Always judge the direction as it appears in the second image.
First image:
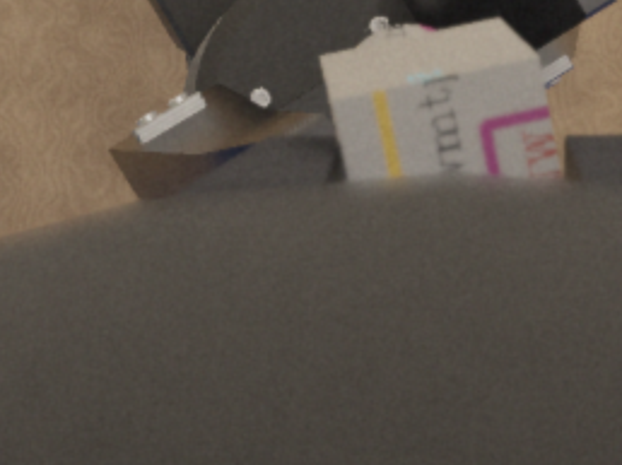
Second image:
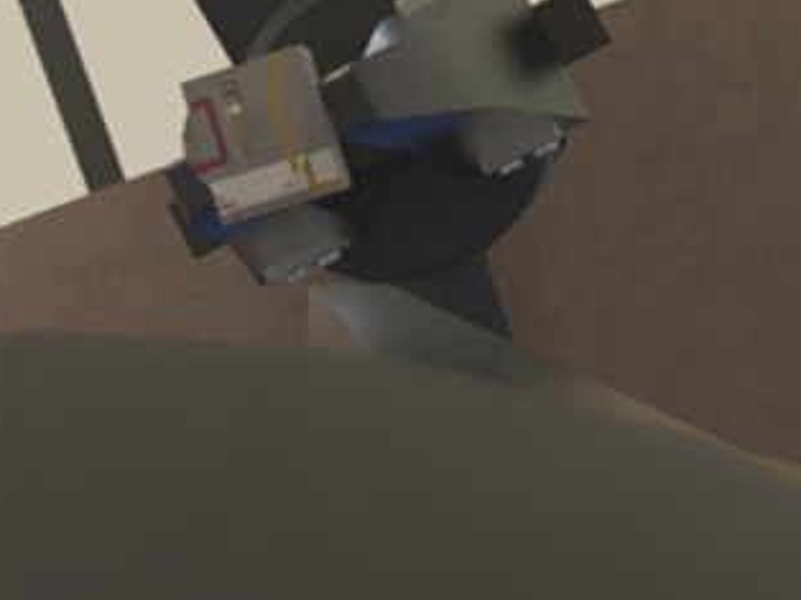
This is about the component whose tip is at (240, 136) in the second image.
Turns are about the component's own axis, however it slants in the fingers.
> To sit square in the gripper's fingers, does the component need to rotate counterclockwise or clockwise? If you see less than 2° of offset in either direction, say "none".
counterclockwise
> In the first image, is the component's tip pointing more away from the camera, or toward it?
away
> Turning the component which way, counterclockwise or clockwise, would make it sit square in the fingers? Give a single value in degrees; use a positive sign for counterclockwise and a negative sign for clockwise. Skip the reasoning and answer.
11
